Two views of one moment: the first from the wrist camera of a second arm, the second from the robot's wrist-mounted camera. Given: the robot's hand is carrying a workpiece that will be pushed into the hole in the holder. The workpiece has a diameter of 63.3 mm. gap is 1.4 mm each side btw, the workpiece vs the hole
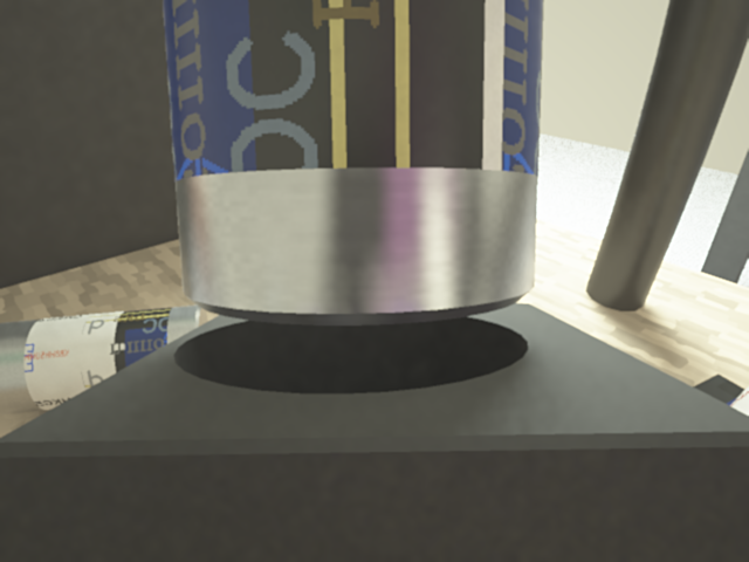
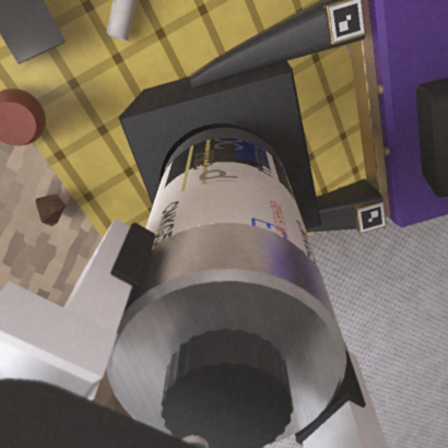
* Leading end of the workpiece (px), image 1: (360, 290)
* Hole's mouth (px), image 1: (353, 337)
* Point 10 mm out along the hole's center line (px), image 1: (352, 287)
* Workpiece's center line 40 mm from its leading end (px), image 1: (356, 70)
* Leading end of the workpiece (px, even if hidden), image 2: (225, 189)
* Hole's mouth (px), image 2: (222, 186)
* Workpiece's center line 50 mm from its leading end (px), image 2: (225, 233)
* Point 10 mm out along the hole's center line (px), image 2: (221, 193)
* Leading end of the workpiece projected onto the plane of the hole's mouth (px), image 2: (225, 182)
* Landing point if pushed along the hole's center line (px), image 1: (361, 340)
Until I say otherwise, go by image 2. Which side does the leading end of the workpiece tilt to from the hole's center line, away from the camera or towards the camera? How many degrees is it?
Away, 1°
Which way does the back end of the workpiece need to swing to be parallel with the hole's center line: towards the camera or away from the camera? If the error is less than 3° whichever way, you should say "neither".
neither
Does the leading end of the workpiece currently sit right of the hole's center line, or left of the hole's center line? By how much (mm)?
Right, 1.7 mm
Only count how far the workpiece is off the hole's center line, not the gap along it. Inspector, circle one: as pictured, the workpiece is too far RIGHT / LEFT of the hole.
Right
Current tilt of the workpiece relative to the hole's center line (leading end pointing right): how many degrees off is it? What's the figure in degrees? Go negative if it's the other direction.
-1
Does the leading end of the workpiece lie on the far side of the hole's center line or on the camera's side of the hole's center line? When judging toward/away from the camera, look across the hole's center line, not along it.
Camera's side
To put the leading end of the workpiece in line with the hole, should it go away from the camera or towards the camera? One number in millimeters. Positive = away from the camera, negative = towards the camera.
2.4
